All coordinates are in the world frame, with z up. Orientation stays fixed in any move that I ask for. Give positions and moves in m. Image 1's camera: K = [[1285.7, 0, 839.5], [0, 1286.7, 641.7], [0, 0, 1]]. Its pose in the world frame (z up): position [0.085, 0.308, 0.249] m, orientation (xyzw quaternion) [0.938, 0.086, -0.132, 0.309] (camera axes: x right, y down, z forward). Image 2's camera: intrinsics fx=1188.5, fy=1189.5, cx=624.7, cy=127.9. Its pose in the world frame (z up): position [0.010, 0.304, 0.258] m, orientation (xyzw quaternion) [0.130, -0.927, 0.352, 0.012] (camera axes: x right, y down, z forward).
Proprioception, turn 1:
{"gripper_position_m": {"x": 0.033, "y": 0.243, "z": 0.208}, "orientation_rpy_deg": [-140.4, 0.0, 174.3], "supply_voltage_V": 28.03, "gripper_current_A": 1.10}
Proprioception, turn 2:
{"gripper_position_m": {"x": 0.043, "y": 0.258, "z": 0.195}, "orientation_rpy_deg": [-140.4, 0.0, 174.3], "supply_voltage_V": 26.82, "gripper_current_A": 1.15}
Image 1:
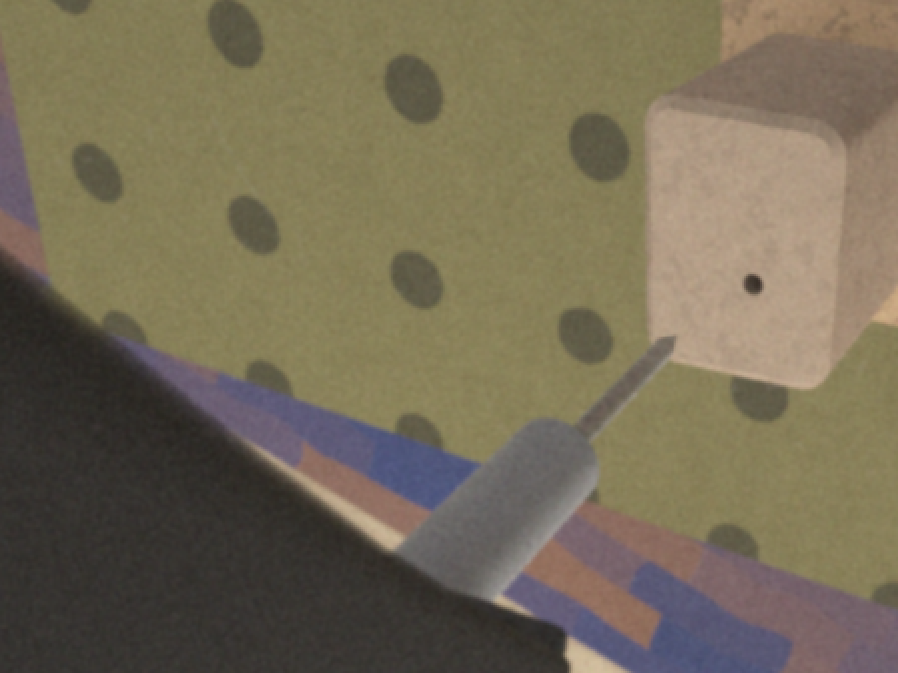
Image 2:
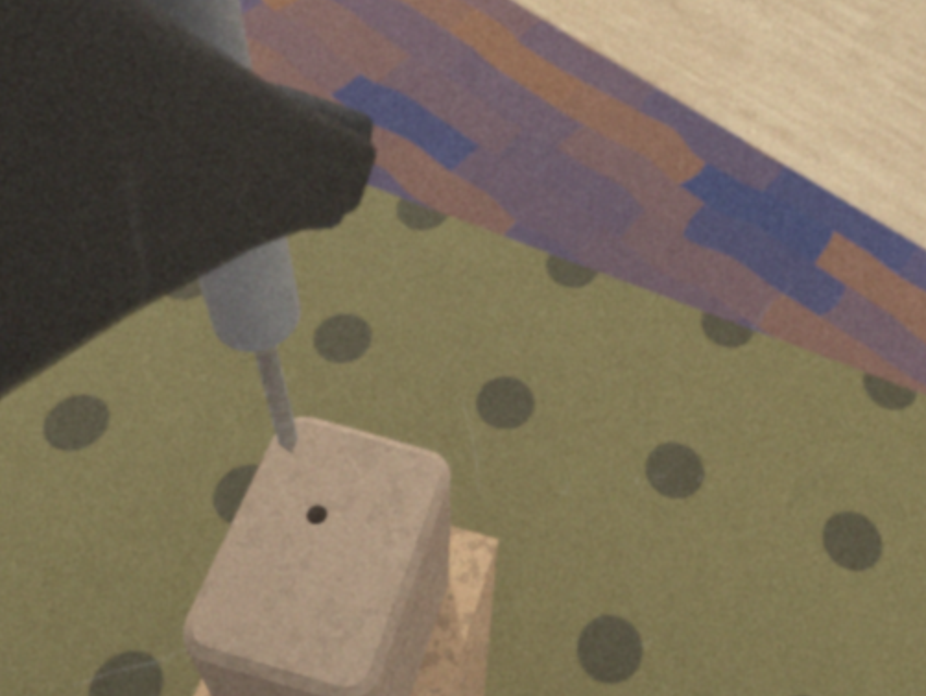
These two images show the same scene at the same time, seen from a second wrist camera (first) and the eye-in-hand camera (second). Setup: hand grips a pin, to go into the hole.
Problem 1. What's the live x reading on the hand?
0.043

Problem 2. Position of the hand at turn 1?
{"x": 0.033, "y": 0.243, "z": 0.208}

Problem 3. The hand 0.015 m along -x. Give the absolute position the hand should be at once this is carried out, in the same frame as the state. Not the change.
{"x": 0.028, "y": 0.258, "z": 0.195}
